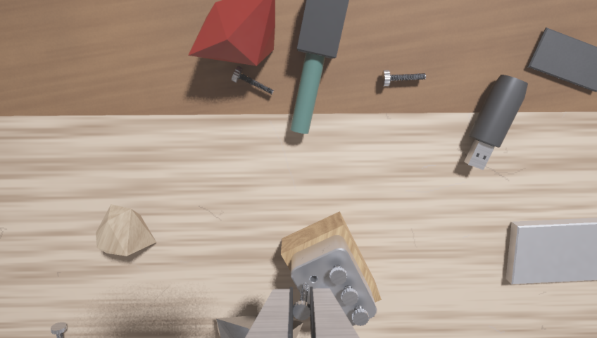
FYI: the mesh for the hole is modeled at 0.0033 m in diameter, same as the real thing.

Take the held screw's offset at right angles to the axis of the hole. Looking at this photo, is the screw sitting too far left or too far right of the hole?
It's sitting too far left.
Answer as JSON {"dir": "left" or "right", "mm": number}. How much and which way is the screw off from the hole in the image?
{"dir": "left", "mm": 3.6}
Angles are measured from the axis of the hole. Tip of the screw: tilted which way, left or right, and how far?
6° to the right
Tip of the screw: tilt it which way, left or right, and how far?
6° to the left
